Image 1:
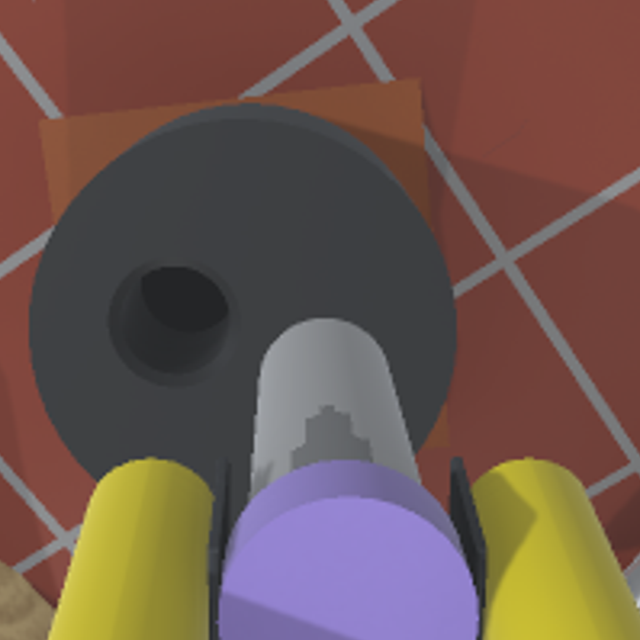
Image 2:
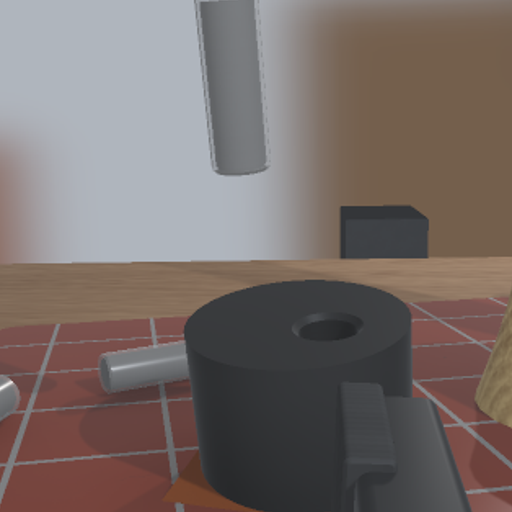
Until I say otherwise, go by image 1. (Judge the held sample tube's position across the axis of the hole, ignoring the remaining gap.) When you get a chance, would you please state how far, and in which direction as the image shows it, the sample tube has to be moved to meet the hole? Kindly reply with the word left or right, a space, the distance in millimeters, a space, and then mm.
left 22.2 mm

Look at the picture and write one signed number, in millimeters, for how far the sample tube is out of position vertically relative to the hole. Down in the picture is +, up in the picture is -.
-1.5 mm
